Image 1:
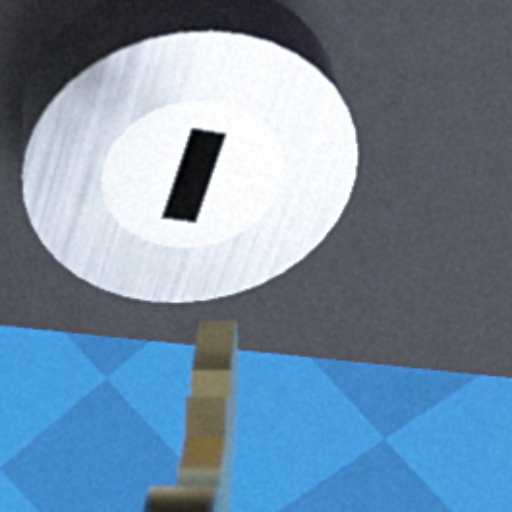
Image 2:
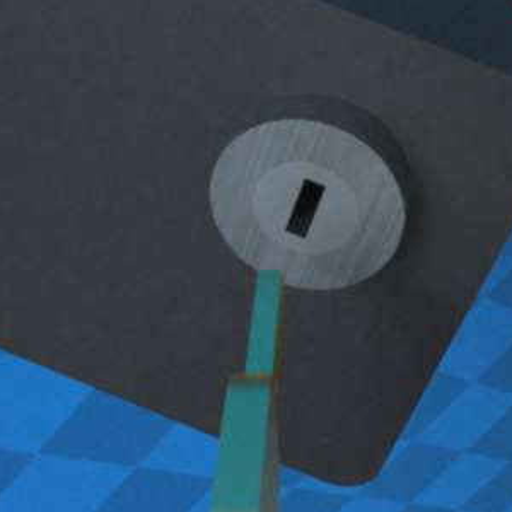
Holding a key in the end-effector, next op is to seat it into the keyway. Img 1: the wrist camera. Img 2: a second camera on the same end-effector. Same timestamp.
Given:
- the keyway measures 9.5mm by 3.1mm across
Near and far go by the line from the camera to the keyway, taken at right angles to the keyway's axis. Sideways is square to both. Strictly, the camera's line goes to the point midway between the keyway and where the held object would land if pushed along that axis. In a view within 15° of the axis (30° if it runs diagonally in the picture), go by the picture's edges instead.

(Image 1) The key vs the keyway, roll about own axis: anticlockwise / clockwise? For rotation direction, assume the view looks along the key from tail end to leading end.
anticlockwise
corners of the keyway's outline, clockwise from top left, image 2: [304, 177], [326, 186], [305, 238], [284, 230]
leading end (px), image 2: [273, 282]
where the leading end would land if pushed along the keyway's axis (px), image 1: [191, 185]
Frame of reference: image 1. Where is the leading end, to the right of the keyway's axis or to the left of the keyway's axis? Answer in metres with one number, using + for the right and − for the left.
-0.0003
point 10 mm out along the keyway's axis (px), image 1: [208, 256]
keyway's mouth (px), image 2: [305, 208]
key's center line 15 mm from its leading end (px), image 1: [202, 500]
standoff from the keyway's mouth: 0.0174 m
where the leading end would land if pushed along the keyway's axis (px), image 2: [306, 203]
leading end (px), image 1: [219, 335]
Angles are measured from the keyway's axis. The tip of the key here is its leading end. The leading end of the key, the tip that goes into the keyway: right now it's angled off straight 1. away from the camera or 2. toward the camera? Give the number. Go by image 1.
1
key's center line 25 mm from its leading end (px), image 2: [254, 469]
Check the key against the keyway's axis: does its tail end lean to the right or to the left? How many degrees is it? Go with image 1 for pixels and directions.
left, 11°
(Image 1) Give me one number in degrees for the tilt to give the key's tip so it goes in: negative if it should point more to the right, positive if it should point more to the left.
+11°
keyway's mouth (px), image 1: [193, 176]
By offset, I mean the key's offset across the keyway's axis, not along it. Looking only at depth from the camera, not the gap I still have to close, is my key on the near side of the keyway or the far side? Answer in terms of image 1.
It's on the far side.
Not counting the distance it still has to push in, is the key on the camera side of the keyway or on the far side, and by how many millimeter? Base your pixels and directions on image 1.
On the far side, 0.9 mm.
